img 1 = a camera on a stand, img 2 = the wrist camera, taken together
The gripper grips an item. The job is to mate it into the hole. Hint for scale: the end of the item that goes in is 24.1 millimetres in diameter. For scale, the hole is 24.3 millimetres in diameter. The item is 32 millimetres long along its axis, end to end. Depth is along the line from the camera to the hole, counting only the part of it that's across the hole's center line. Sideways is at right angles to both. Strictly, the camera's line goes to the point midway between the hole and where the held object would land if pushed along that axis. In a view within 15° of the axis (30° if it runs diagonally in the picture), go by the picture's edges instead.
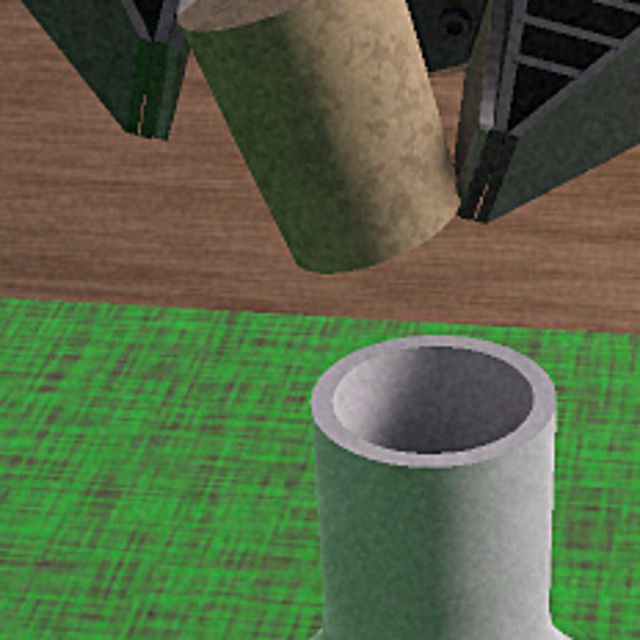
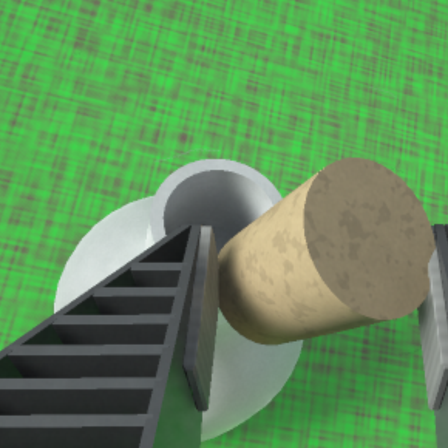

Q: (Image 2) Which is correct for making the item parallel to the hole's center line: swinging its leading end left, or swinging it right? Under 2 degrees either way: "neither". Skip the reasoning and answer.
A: Right
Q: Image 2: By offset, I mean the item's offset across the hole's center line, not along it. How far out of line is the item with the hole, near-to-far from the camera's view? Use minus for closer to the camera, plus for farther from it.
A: -13.6 mm
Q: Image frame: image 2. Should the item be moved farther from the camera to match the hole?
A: Yes
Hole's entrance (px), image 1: [433, 397]
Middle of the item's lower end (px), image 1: [376, 224]
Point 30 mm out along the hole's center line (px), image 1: [429, 163]
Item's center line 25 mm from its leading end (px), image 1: [302, 33]
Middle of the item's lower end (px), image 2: [266, 286]
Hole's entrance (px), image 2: [222, 221]
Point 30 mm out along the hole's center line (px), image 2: [248, 155]
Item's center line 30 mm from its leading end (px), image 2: [366, 240]
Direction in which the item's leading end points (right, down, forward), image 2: [-0.57, 0.28, 0.77]
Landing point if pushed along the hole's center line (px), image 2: [252, 306]
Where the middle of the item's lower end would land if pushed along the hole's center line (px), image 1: [380, 322]
